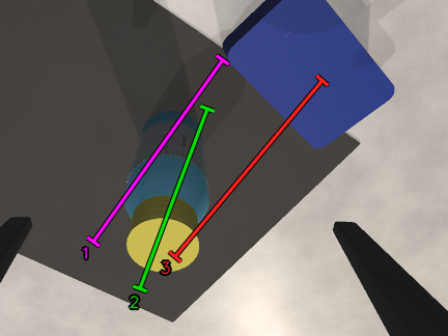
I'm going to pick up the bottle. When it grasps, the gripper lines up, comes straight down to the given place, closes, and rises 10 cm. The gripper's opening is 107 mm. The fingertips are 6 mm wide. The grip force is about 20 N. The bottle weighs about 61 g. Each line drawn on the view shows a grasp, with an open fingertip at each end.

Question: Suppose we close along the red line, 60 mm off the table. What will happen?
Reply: A finger catches its edge, and pushes it aside.
